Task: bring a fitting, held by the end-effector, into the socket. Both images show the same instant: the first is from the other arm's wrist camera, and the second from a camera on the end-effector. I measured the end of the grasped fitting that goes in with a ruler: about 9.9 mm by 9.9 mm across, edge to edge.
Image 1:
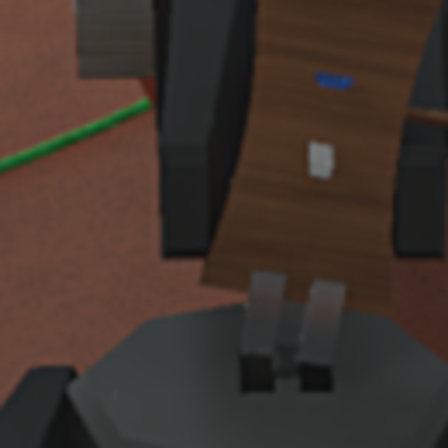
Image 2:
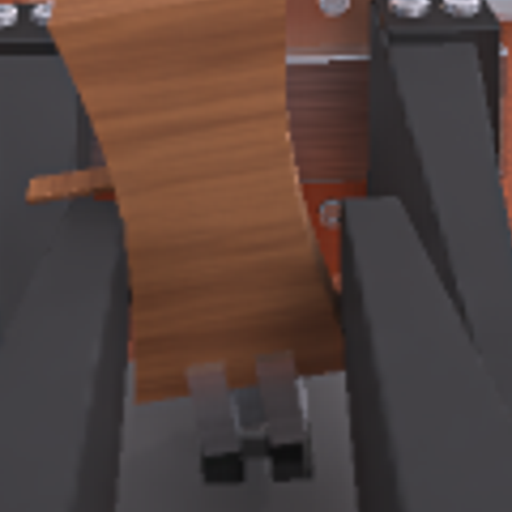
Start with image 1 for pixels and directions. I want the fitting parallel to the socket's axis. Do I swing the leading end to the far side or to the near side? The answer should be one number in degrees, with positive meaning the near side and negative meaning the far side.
-2

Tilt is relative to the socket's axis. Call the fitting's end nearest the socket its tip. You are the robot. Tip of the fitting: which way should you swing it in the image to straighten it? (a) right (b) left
a

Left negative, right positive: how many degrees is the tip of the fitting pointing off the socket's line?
-10°

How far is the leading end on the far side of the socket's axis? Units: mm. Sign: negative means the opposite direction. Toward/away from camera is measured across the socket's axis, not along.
0.1

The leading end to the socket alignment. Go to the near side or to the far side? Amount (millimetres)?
0.1 mm to the near side

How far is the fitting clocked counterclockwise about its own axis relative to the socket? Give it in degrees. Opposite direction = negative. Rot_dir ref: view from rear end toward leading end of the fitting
-3
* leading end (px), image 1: [286, 341]
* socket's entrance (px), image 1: [287, 370]
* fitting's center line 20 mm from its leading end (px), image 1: [316, 167]
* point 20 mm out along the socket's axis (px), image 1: [285, 196]
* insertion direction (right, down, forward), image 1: [0.01, 0.98, 0.19]
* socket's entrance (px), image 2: [254, 444]
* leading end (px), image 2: [255, 415]
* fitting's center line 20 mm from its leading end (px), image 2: [218, 234]
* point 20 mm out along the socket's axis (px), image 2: [254, 259]
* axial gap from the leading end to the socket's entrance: 3.3 mm
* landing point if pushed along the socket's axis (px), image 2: [255, 445]
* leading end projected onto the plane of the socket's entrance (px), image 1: [286, 369]
